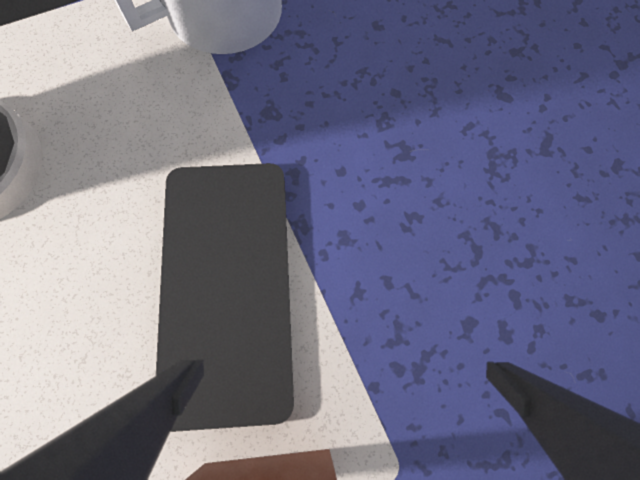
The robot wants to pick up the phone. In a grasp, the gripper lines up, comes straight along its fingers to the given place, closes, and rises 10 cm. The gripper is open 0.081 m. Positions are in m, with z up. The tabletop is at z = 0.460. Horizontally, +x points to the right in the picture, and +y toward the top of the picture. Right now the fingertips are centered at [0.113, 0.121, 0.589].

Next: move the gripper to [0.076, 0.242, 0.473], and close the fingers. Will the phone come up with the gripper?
No.
